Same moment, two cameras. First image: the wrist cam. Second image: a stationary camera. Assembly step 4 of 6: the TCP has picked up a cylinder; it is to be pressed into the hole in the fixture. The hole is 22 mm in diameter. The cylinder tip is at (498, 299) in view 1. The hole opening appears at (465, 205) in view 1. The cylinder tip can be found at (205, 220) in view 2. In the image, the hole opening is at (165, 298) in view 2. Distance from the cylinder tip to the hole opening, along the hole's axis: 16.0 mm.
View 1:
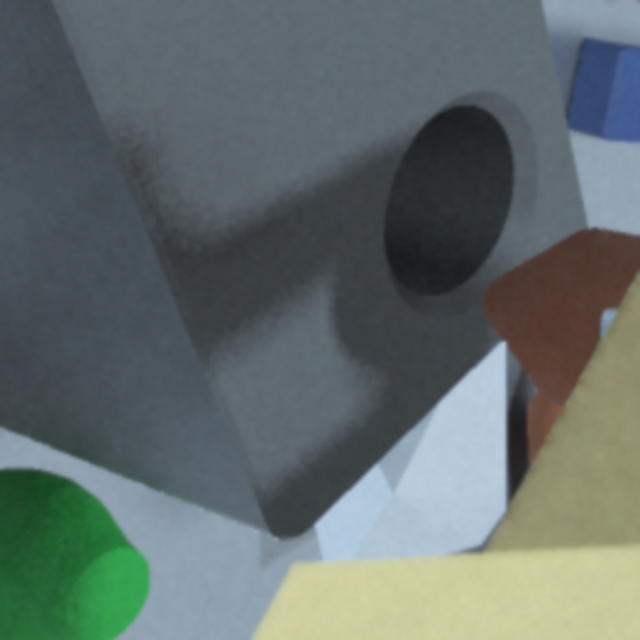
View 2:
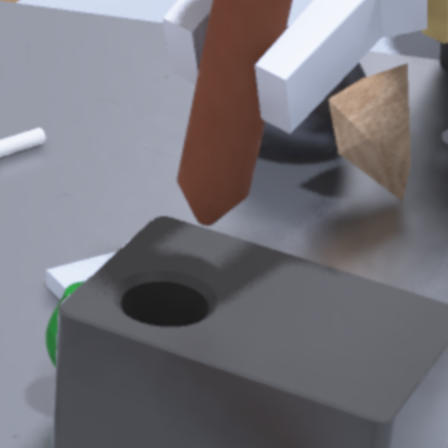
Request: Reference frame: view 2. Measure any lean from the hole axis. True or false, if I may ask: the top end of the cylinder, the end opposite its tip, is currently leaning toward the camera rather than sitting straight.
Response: True
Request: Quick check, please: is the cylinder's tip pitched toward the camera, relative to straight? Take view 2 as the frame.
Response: No
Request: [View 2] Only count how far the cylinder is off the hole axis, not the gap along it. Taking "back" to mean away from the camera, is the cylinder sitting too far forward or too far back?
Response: too far back
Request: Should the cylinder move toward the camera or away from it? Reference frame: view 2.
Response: toward
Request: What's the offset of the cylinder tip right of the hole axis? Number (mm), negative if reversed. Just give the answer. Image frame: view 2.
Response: 8.3
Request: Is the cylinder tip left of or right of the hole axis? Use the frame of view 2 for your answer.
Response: Right
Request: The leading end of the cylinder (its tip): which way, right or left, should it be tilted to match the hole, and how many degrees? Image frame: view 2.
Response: Right, 6°
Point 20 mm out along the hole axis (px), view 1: (615, 250)
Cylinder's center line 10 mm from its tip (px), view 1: (577, 316)
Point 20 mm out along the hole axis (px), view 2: (170, 228)
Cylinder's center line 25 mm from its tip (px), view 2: (223, 135)
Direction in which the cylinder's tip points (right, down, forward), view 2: [-0.16, 0.82, 0.55]
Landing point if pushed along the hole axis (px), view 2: (200, 275)
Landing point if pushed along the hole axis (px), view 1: (374, 259)
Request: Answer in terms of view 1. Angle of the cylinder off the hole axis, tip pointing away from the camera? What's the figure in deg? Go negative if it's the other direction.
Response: 5
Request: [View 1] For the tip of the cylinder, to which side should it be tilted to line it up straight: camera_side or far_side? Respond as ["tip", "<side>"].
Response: ["tip", "camera_side"]
